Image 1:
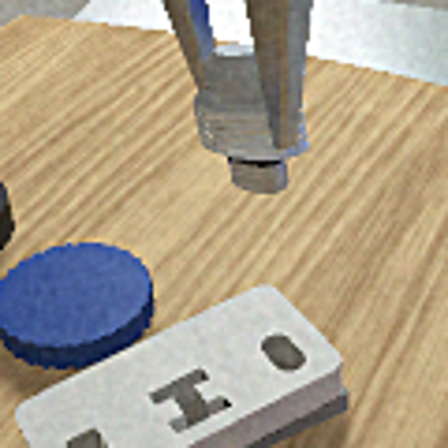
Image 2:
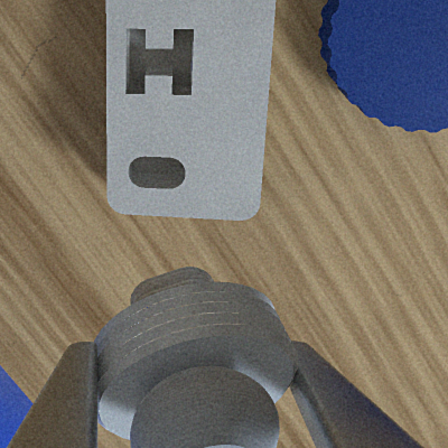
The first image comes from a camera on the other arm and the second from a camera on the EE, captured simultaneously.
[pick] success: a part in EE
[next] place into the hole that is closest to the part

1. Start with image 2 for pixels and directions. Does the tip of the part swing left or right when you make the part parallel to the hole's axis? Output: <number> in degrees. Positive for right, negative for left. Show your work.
Tip at [172, 292]
30 mm back along its center line: [199, 413]
If it were straight, that would be at [170, 410]
The difference has a component of 29.3 px right
At about 6.97 px/mm, that's 29.3 / 6.97 = 4.2 mm
Its rear end leans asin(4.2 / 30) = 8° that way, so its tip points left
Final answer: 8
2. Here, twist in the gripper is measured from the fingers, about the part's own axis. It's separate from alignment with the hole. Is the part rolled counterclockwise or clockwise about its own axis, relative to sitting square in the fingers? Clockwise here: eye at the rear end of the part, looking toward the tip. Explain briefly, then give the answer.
Across its tip, its midline runs from [134, 305] to [210, 280]
Square in the fingers, that would run from [131, 292] to [212, 292]
So it's rolled about 20° counterclockwise
Final answer: counterclockwise
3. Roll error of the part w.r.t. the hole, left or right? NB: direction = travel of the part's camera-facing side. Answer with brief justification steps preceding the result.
Across its tip, its midline runs from [134, 305] to [210, 280]
Matched to the hole, that would run from [131, 292] to [212, 292]
So it's rolled about 20° left
Final answer: left
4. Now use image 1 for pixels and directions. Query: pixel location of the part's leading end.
[260, 183]
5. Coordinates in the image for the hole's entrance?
[283, 352]
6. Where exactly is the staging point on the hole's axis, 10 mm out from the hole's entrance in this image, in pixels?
[281, 330]
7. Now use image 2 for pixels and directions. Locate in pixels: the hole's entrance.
[156, 172]
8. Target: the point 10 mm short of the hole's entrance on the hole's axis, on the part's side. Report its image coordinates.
[155, 185]
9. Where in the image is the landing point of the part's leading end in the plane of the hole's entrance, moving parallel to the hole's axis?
[173, 174]
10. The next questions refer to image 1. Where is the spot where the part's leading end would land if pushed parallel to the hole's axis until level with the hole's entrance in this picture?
[275, 342]
